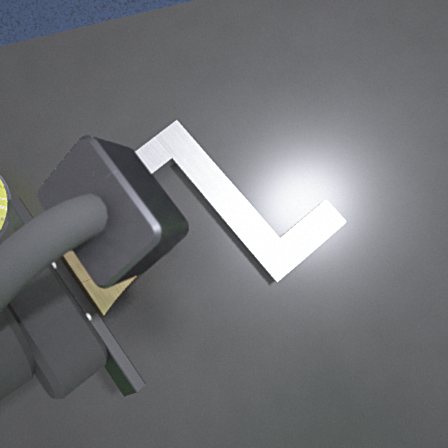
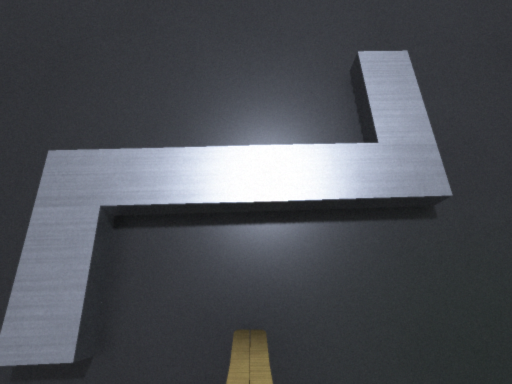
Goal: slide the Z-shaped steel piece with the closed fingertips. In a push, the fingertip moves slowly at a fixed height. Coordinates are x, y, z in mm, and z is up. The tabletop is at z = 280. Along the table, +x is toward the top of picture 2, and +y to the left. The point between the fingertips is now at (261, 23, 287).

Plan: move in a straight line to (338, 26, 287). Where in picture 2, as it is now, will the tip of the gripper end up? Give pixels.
(244, 127)

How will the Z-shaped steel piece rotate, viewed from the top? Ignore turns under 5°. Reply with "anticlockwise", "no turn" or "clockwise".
no turn

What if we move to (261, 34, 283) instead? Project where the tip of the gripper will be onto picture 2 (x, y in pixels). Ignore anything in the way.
(215, 332)

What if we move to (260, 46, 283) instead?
(182, 335)
